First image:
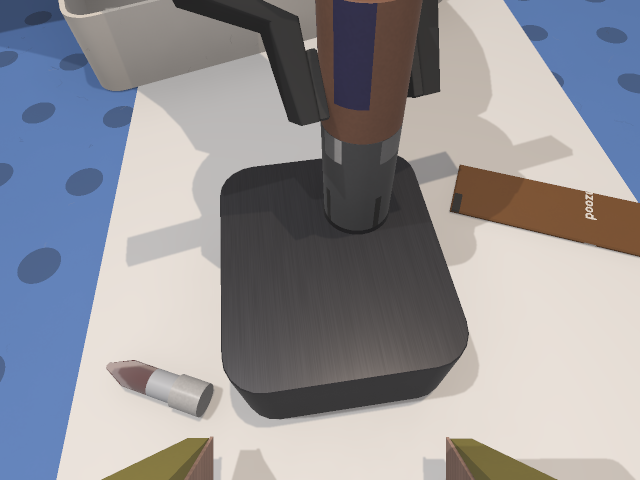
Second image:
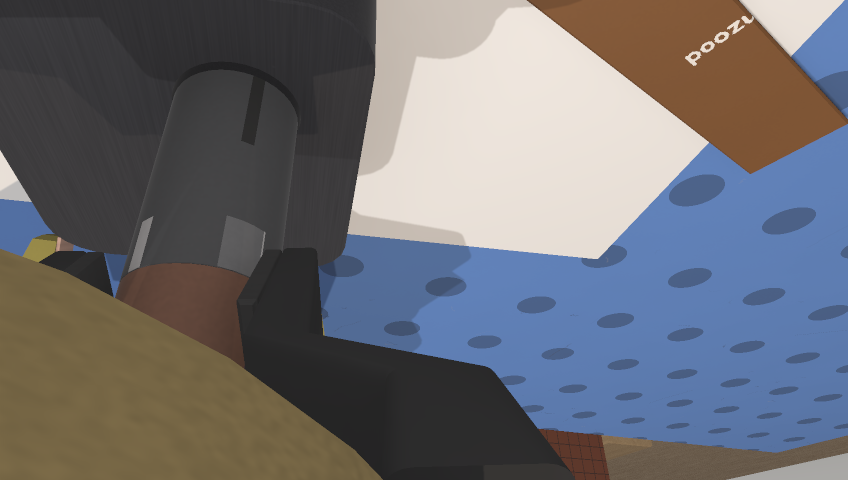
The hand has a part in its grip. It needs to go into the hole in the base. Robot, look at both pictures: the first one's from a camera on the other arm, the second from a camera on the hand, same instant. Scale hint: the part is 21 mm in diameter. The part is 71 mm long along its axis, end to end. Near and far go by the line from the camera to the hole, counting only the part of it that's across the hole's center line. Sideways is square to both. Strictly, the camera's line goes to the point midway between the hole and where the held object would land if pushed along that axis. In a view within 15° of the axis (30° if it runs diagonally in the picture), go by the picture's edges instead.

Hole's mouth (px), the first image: (356, 206)
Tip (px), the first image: (356, 204)
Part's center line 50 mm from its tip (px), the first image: (364, 67)
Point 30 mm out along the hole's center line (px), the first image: (360, 138)
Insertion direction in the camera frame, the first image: [0.03, 0.55, 0.84]
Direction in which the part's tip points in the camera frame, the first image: [0.03, 0.55, 0.83]
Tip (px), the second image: (237, 115)
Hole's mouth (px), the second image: (237, 110)
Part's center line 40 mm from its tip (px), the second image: (195, 323)
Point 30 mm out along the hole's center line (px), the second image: (209, 256)
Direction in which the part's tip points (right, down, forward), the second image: [-0.03, -0.84, 0.54]
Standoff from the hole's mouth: 1.0 mm
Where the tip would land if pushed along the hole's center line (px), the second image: (238, 111)
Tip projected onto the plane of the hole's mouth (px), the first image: (356, 206)

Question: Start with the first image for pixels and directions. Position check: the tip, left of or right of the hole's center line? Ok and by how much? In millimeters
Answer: 0.0 mm

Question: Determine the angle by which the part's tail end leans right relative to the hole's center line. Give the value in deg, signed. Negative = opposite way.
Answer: 0

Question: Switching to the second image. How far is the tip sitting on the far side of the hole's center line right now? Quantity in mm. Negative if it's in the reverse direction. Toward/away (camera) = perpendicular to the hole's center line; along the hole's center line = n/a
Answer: 0.0
